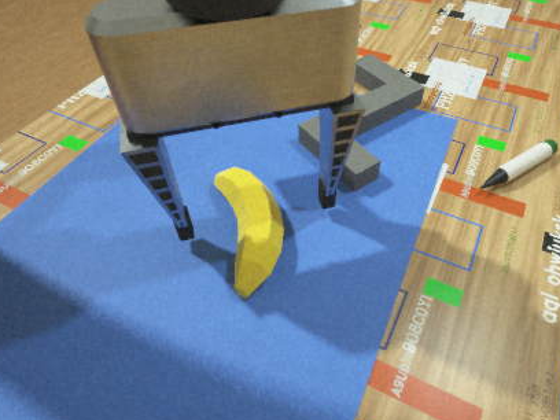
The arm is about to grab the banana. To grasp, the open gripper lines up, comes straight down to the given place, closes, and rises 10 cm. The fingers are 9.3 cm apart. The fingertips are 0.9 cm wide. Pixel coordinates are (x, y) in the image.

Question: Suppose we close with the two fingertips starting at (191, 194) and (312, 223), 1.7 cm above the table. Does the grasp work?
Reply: No
